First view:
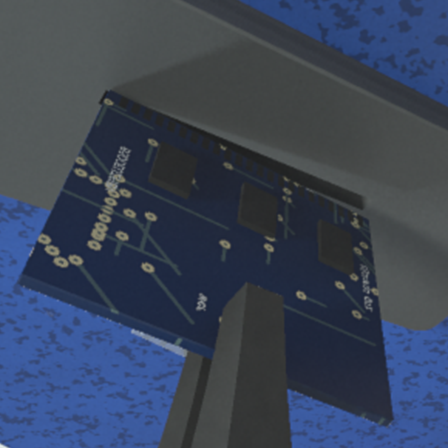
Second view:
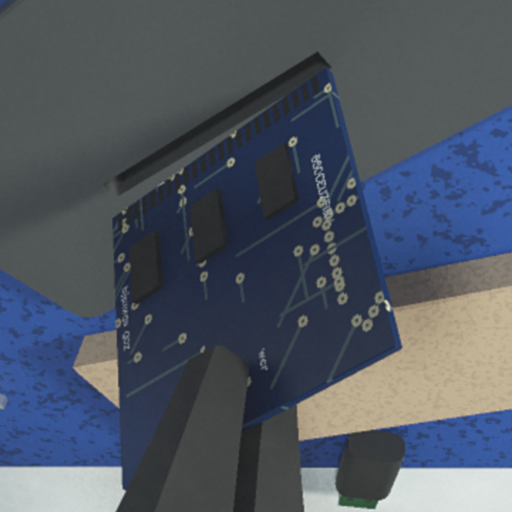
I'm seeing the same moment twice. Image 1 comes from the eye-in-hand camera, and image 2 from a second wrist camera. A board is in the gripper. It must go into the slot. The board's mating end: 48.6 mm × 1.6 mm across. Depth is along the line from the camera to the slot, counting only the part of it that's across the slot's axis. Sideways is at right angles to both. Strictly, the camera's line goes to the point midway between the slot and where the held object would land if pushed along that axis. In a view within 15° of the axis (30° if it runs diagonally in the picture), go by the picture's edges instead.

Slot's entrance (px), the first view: (246, 155)
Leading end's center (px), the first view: (246, 162)
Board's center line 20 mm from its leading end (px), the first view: (238, 225)
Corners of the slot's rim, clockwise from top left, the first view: (106, 89), (372, 200), (362, 210), (98, 103)
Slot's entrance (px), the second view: (208, 130)
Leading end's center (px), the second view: (215, 148)
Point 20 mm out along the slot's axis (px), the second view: (181, 213)
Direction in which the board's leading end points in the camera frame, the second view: [-0.25, -0.82, 0.51]
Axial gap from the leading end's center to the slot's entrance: 3.4 mm
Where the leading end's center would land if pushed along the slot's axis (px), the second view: (219, 135)
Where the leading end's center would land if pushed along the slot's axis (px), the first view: (247, 147)

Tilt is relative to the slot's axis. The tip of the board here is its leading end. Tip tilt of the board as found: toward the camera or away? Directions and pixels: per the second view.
As found, the tip is tilted 2° toward the camera.

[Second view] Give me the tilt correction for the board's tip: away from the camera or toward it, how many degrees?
Away from the camera, 2°

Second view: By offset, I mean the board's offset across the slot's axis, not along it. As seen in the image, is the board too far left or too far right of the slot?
Too far right

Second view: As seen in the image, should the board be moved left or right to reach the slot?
Left

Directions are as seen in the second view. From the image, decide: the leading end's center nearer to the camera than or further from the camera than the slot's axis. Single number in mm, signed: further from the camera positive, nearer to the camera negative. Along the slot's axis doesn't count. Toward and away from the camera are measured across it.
0.3

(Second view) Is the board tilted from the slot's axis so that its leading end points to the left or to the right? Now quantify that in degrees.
Left, 17°

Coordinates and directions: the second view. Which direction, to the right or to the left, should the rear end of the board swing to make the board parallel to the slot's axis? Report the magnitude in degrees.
Left, 17°

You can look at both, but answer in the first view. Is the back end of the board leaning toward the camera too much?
Yes

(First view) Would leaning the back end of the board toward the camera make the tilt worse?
Yes
